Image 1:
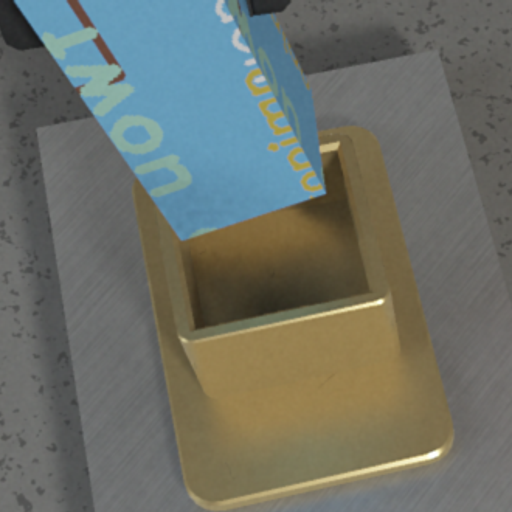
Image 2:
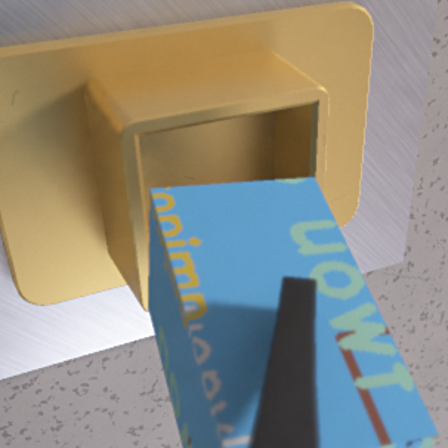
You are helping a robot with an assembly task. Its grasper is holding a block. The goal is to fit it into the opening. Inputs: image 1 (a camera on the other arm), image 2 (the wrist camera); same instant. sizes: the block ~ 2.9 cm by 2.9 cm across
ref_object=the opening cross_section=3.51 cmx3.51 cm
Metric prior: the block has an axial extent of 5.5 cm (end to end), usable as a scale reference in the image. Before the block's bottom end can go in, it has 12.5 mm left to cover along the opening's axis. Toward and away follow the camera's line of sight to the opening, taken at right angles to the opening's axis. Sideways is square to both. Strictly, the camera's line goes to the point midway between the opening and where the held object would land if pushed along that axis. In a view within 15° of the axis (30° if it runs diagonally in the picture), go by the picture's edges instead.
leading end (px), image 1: [248, 164]
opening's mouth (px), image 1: [267, 233]
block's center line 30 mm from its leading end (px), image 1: [173, 36]
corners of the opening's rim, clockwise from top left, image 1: [166, 180], [336, 146], [371, 288], [194, 326]
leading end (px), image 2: [227, 244]
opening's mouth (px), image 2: [233, 205]
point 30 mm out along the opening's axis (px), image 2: [306, 283]
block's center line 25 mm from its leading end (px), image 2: [263, 347]
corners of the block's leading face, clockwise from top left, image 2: [149, 187], [314, 176], [289, 289], [147, 306]
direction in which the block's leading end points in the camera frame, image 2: [-0.30, -0.76, 0.58]
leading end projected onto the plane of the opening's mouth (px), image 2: [201, 213]
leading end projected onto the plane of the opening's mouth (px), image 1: [260, 205]
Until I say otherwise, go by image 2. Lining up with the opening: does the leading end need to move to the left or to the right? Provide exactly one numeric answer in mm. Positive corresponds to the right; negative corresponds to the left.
+5.9
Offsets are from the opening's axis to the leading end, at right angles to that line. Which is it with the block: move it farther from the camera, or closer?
Move it farther from the camera, 3.8 mm.
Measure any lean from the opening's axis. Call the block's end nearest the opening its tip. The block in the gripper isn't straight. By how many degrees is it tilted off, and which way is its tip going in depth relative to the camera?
5°, tip toward the camera
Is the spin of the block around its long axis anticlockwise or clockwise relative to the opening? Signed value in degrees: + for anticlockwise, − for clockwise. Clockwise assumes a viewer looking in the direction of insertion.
-3
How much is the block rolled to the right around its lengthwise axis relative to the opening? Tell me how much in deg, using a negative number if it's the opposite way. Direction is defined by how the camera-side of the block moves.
+3
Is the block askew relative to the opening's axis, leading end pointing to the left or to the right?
right
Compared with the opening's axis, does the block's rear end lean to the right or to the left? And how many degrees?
left, 15 degrees
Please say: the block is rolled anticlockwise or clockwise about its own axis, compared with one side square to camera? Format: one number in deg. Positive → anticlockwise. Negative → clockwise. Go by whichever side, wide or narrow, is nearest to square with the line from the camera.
-19
